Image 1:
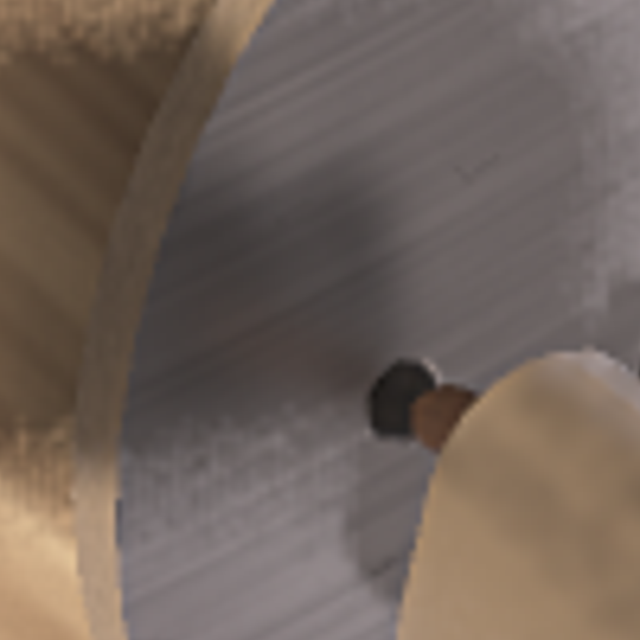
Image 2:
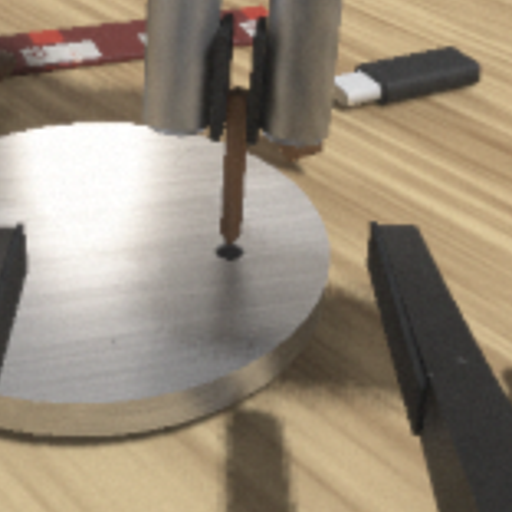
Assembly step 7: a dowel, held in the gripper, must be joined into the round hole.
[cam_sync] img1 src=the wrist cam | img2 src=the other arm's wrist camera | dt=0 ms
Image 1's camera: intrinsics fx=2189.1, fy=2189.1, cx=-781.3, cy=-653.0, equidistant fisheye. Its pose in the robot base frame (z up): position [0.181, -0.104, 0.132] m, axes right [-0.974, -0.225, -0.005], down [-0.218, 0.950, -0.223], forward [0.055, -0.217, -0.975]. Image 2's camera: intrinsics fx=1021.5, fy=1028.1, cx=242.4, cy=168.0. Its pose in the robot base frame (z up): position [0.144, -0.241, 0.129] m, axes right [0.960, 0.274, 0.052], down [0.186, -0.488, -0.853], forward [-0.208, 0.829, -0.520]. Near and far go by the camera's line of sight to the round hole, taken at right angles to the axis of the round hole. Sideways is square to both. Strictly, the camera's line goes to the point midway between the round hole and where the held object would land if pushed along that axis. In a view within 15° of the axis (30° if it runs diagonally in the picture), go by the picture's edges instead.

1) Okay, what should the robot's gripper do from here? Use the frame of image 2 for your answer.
It's lined up and straight, so guide it straight in.
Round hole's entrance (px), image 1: [405, 401]
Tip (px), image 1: [422, 408]
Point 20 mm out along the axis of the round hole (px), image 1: [579, 473]
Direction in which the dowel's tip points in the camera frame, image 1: [0.01, 0.22, 0.98]
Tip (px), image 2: [230, 242]
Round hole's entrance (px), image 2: [229, 251]
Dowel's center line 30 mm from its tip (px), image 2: [238, 105]
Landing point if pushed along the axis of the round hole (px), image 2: [229, 251]
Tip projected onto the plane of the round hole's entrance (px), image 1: [405, 400]
